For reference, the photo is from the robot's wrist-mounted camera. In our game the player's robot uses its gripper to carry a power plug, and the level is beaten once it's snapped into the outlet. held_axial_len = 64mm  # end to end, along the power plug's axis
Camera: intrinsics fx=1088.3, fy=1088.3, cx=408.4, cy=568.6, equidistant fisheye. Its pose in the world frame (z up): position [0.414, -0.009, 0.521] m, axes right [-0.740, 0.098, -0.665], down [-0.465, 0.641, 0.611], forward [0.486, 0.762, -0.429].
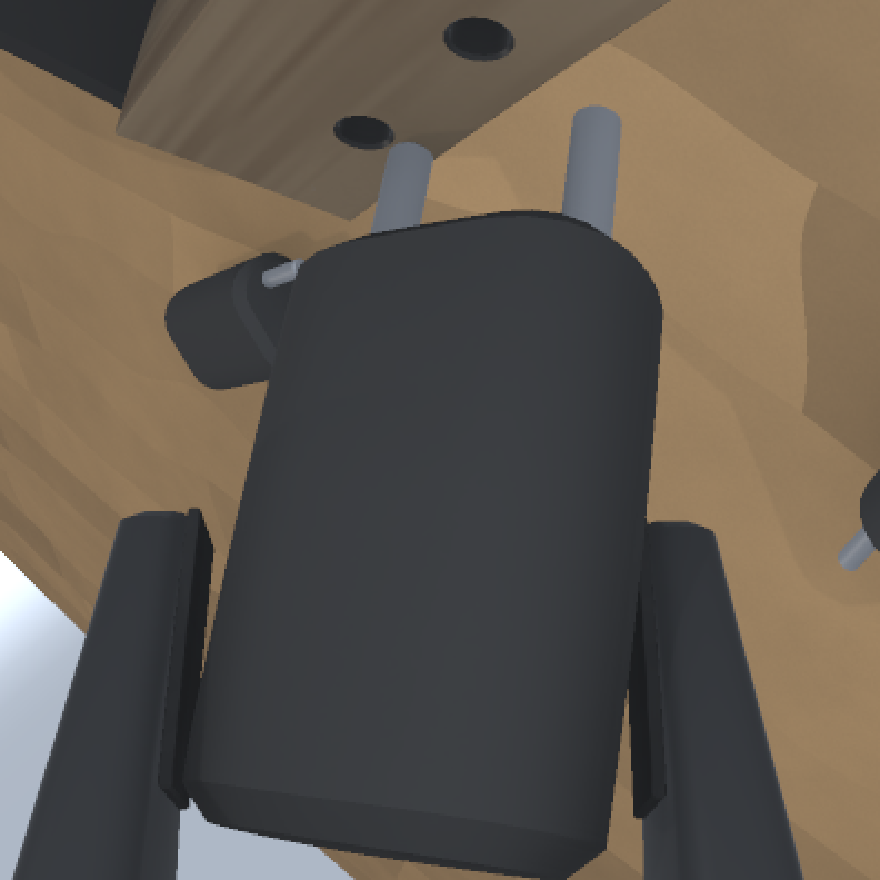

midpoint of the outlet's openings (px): (417, 89)
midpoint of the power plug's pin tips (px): (501, 135)
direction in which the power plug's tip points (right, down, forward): [0.16, -0.94, 0.29]
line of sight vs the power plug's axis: 49.9°
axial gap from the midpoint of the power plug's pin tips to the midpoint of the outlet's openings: 0.5 mm
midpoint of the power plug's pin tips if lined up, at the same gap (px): (416, 93)
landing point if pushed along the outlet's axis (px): (501, 131)
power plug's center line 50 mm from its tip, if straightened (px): (435, 678)
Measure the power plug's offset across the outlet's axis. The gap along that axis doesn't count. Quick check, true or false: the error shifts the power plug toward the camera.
False
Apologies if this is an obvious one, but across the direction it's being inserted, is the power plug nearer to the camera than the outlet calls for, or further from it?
further
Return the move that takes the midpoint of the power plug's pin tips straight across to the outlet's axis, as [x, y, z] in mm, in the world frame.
[4.4, -5.7, 6.1]
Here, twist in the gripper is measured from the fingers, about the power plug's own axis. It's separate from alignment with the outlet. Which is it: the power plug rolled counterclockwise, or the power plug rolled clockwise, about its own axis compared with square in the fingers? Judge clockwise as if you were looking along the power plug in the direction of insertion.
counterclockwise
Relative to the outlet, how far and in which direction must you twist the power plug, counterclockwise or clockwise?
Twist it 28.5° counterclockwise.
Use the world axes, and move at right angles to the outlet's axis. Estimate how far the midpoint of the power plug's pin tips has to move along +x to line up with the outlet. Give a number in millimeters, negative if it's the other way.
4.4
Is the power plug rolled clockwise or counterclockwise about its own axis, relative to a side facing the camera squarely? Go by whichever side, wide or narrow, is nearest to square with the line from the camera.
counterclockwise
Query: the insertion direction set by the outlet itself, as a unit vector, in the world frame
[0.45, -0.46, -0.76]
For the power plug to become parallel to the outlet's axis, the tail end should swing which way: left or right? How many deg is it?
right, 2.3°
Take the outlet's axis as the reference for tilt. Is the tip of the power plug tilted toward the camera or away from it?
away
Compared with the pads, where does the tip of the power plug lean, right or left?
right
